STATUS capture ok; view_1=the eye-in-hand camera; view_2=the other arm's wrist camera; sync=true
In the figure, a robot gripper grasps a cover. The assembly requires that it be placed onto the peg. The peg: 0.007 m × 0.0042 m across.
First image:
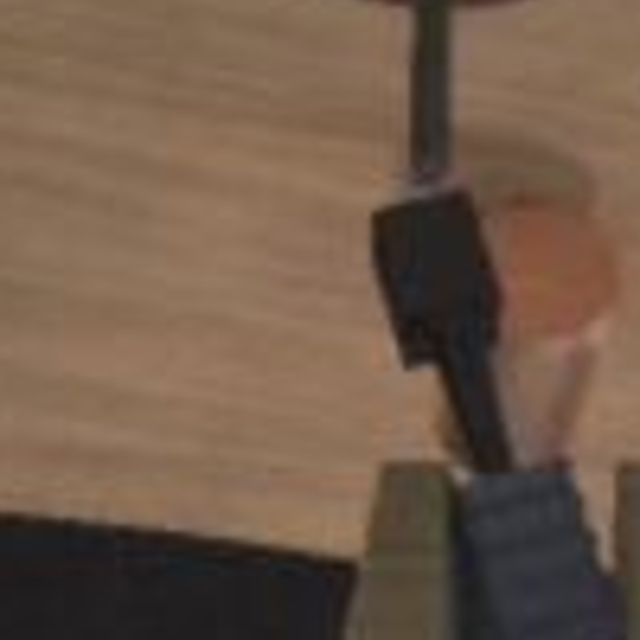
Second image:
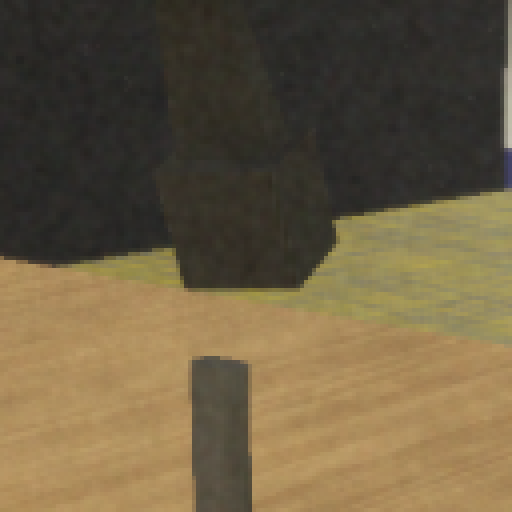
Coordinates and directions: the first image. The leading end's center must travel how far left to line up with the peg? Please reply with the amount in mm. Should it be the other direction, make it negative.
-1.0
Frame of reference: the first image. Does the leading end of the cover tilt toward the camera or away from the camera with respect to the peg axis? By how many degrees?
Toward, 5°
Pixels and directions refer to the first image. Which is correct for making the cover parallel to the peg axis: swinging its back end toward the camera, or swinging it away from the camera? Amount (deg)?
Toward, 5°
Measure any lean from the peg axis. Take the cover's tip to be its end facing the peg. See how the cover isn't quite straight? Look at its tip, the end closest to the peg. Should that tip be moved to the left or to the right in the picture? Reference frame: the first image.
Right
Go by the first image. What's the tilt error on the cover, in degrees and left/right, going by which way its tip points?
17° left
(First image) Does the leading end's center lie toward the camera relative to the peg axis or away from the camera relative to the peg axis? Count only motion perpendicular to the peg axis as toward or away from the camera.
Toward
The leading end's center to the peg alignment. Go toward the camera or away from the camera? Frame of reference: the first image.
Away
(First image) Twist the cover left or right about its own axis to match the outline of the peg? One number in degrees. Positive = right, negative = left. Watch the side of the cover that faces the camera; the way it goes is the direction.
15
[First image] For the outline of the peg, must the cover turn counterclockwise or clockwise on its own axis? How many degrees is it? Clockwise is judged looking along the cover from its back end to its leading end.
Clockwise, 15°
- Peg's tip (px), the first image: [428, 173]
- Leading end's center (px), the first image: [418, 228]
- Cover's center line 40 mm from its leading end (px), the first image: [525, 559]
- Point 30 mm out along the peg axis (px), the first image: [424, 403]
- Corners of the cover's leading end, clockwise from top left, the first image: [369, 208], [469, 184], [463, 246], [372, 268]
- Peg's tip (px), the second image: [219, 362]
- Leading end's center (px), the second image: [261, 266]
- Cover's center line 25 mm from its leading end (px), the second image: [207, 42]
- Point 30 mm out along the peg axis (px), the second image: [213, 78]
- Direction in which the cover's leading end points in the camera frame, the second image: [0.20, 0.84, 0.50]
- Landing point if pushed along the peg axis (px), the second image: [263, 365]
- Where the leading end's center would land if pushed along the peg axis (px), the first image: [420, 148]
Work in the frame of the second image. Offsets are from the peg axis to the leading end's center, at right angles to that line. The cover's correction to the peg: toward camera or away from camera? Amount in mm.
Away from camera, 1.3 mm.
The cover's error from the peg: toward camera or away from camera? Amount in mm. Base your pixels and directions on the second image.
Toward camera, 1.3 mm.
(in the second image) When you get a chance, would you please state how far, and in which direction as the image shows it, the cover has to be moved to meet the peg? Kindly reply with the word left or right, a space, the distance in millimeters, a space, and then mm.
left 4.7 mm
